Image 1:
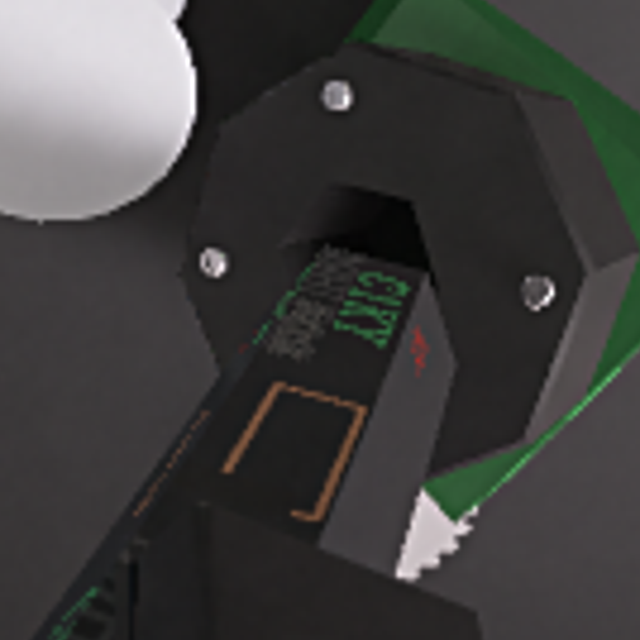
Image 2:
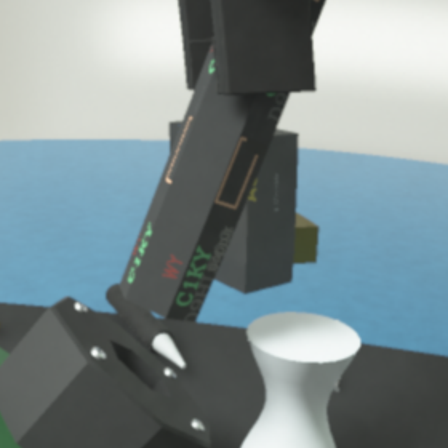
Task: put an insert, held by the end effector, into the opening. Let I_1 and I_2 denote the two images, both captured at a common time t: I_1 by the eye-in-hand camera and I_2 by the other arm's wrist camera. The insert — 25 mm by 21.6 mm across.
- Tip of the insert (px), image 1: (358, 338)
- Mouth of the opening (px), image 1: (356, 267)
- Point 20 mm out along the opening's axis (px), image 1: (286, 284)
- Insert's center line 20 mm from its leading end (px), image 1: (321, 416)
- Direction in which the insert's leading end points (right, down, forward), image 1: [0.37, -0.38, 0.85]
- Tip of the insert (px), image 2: (156, 303)
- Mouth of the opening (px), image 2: (141, 368)
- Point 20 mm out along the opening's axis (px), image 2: (185, 320)
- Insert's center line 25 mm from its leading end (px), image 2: (189, 223)
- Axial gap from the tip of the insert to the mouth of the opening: 18.9 mm
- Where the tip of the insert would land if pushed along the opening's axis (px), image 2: (114, 351)
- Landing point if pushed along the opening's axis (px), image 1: (418, 315)

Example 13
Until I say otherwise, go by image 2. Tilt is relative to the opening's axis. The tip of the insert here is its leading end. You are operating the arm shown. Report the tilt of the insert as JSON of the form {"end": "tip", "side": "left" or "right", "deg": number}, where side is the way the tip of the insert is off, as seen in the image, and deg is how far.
{"end": "tip", "side": "right", "deg": 19}

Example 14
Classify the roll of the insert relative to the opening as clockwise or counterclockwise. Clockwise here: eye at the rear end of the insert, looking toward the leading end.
Clockwise

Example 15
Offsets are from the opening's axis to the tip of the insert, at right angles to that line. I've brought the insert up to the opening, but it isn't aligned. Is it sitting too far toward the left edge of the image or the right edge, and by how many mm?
The left edge, 9.4 mm

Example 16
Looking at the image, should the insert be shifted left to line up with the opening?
No

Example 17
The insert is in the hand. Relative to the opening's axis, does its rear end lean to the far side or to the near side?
Near side

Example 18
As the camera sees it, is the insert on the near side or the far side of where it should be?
the near side
